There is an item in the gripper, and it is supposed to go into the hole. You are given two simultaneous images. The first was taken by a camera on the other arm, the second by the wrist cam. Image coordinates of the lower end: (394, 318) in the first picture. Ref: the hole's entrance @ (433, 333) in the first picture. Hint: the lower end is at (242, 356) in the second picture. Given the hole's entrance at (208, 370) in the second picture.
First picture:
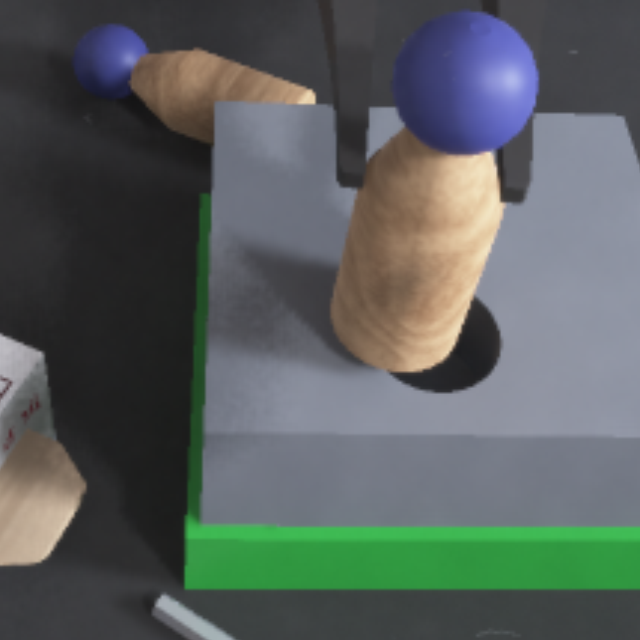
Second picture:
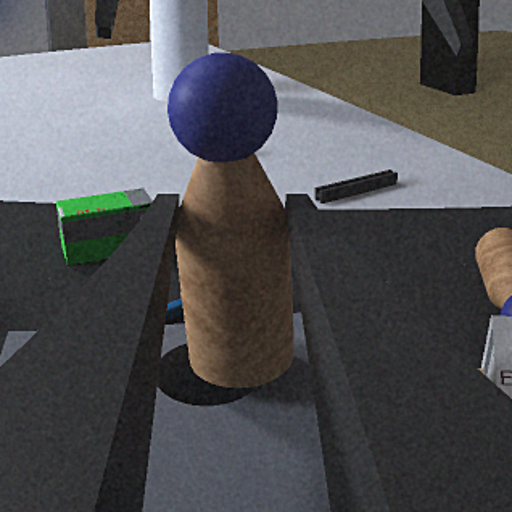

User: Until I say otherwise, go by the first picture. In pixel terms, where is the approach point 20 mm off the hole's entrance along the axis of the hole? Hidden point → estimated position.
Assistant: (451, 265)
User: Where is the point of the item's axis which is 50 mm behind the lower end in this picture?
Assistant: (452, 123)
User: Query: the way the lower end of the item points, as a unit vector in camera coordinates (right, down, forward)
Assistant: [-0.13, 0.71, 0.69]
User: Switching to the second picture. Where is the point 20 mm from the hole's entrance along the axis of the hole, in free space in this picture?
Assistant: (204, 298)
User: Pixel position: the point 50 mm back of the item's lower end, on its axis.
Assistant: (225, 148)
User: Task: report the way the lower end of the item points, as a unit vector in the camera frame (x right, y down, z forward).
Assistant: [0.07, 0.97, 0.25]
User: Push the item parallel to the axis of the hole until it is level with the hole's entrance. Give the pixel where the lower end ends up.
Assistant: (242, 369)
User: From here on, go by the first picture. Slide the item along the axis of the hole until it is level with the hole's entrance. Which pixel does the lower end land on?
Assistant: (391, 330)
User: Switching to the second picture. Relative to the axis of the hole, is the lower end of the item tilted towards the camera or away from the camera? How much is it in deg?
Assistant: 0°
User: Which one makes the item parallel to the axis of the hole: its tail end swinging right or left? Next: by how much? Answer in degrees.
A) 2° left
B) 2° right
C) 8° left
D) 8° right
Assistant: B
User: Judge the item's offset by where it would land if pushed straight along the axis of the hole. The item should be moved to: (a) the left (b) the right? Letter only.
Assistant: a
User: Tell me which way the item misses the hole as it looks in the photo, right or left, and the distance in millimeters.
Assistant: Right, 7.8 millimeters
